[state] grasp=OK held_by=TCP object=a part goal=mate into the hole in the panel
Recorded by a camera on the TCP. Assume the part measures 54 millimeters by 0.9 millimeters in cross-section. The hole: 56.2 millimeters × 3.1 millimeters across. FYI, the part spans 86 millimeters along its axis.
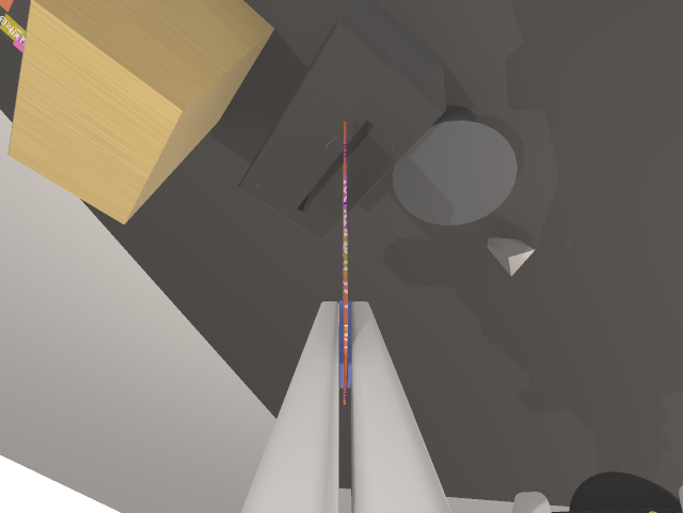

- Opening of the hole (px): (330, 171)
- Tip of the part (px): (344, 178)
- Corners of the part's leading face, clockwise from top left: (343, 124), (346, 124), (344, 220), (343, 220)
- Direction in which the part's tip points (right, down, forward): [0.00, -0.77, 0.63]
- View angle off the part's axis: 39°
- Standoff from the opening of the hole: 4.7 mm
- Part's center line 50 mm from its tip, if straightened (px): (320, 258)
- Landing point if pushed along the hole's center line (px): (346, 172)

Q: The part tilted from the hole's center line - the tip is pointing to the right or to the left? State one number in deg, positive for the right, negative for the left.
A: -11

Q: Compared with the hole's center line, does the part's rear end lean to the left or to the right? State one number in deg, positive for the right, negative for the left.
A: 11

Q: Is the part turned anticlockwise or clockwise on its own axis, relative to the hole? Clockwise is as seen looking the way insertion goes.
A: Anticlockwise

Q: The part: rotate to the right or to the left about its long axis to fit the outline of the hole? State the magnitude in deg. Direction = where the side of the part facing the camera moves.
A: Right, 34°

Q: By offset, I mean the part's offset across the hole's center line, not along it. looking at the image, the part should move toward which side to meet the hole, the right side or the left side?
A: the left side

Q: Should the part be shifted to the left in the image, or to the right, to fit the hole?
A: It should be shifted to the left.

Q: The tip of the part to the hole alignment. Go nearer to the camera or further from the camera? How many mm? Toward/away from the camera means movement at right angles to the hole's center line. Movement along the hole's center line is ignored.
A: Further, 2.0 mm

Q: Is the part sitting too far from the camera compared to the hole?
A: No

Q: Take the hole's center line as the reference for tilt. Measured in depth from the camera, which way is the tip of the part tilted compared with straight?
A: Toward the camera

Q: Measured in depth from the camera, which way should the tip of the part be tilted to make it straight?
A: Away from the camera
